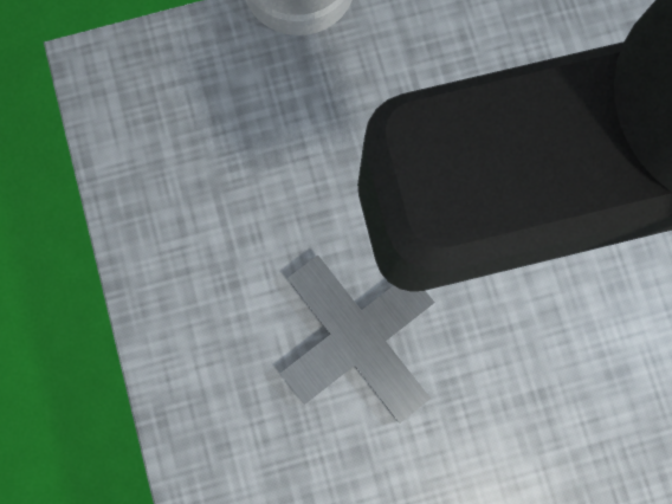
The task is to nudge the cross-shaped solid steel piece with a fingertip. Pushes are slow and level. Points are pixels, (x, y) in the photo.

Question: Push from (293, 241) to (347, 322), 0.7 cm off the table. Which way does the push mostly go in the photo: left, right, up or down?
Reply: down

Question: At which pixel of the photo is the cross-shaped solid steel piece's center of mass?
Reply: (357, 338)

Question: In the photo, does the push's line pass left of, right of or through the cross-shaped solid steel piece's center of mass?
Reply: Through it

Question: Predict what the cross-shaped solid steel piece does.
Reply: It slides along with almost no turn.
